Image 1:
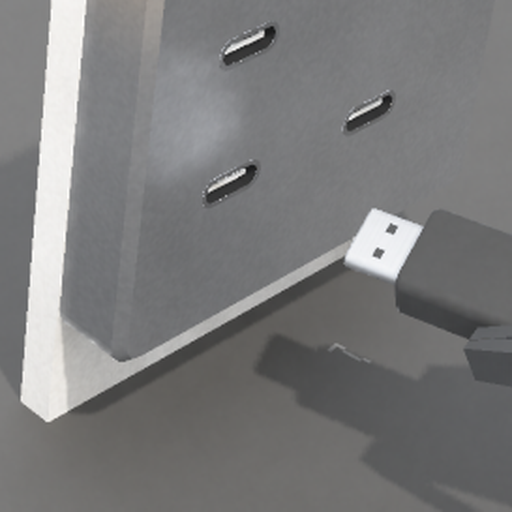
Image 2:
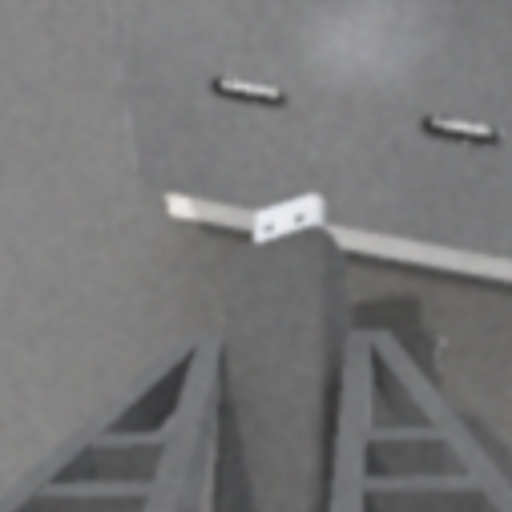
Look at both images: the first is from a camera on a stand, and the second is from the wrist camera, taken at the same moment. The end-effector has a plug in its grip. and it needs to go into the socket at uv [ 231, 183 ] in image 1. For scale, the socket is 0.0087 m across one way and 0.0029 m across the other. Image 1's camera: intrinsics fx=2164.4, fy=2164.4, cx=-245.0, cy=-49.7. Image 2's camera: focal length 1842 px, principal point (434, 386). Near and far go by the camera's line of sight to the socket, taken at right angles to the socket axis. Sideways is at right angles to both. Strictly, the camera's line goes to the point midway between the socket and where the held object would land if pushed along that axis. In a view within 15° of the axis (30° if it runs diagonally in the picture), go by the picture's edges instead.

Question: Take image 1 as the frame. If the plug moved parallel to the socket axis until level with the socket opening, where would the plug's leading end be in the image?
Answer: (276, 186)
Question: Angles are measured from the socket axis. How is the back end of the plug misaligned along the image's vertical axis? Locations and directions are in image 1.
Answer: Tilted up
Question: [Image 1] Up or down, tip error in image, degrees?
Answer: Down 11°
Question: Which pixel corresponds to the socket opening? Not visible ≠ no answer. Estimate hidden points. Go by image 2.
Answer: (247, 92)
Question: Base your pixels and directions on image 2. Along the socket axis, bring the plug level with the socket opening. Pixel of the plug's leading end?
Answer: (322, 132)
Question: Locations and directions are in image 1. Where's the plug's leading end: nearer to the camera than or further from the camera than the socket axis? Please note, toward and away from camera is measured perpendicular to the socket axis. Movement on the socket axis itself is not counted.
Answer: Further
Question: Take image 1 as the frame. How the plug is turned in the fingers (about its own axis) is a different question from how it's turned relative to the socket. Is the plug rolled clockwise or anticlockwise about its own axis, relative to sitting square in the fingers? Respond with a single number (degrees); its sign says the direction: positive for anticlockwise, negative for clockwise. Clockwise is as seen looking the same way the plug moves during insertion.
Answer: +23
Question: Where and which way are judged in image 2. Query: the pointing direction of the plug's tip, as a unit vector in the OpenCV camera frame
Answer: [-0.02, -0.78, 0.63]
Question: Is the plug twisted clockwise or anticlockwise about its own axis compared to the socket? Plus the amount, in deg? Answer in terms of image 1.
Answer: 24 degrees anticlockwise
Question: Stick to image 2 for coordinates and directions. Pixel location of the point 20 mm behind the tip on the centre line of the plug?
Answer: (284, 347)
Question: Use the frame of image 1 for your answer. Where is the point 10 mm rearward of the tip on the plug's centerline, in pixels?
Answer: (441, 268)
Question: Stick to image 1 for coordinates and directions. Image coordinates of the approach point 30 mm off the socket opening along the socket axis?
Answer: (440, 313)
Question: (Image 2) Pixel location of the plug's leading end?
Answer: (290, 209)
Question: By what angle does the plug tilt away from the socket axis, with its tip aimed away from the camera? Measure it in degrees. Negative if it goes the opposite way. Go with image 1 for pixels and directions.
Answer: -11
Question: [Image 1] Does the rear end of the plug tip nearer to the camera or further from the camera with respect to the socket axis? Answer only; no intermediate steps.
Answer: Further
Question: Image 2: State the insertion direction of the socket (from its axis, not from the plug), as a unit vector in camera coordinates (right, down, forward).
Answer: [0.25, -0.76, 0.60]
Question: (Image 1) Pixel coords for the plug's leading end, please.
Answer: (358, 236)
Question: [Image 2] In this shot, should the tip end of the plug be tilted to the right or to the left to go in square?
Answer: It should be tilted to the right.
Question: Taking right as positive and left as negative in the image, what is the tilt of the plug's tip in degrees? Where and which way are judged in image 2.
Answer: -14°
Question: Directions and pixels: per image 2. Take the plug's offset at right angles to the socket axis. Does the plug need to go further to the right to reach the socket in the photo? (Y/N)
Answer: N
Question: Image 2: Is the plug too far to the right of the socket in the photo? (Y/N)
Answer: Y
